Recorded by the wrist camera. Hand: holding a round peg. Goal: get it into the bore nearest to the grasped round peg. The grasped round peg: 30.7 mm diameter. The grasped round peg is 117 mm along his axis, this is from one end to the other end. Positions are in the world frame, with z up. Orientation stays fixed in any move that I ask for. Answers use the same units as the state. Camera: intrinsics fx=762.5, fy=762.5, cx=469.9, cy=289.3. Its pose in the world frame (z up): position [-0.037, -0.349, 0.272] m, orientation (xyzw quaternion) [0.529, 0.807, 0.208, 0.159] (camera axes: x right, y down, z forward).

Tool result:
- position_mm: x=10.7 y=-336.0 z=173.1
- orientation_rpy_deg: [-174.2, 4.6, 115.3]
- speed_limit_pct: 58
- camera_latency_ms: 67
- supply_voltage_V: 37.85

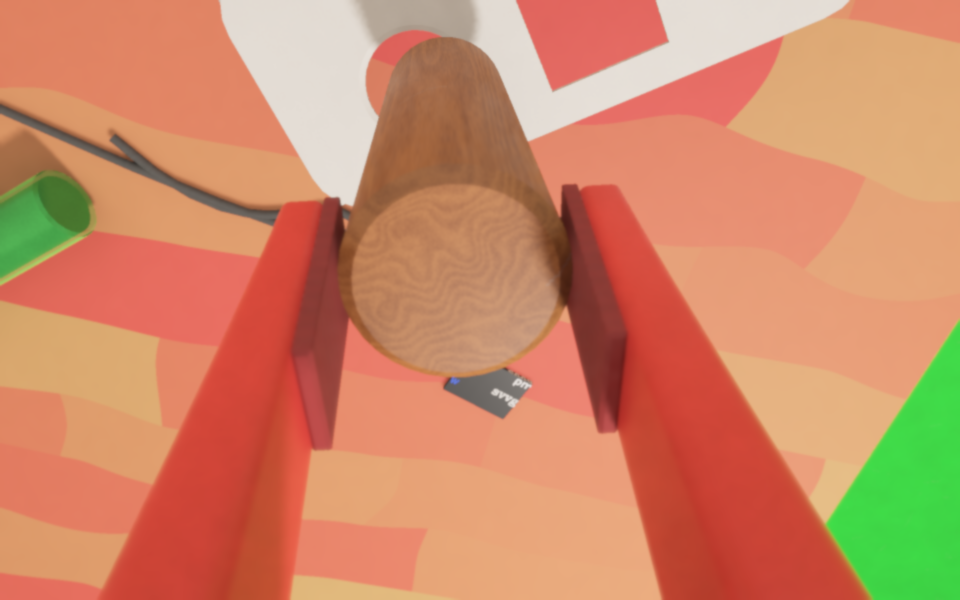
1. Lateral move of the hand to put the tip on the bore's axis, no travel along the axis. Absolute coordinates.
x=17.0 y=-343.6 z=173.1
